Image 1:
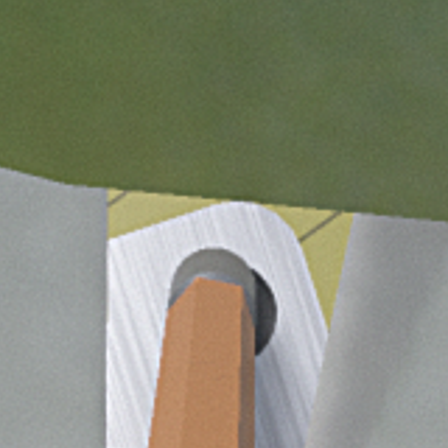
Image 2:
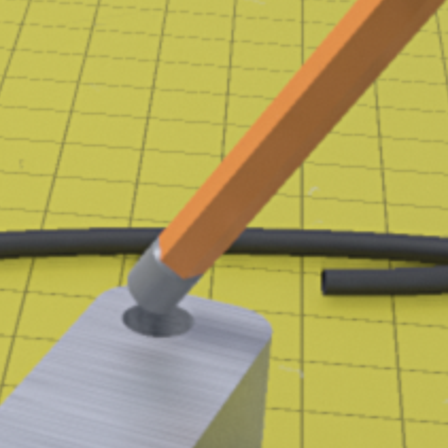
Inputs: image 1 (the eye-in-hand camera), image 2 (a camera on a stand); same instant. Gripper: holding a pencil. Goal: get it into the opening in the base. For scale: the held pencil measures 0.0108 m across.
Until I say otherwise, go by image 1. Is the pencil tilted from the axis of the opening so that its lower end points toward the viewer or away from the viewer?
Away
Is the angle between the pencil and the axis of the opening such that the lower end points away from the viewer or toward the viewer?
Away
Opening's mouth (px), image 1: [224, 313]
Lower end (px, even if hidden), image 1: [213, 290]
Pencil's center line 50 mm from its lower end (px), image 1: [203, 429]
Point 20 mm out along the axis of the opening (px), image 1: [236, 255]
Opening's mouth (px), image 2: [158, 319]
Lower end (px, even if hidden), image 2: [151, 291]
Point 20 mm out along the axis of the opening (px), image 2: [164, 223]
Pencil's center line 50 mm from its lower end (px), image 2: [280, 141]
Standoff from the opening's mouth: 6.4 mm
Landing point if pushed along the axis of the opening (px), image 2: [148, 321]
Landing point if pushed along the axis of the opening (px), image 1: [210, 308]
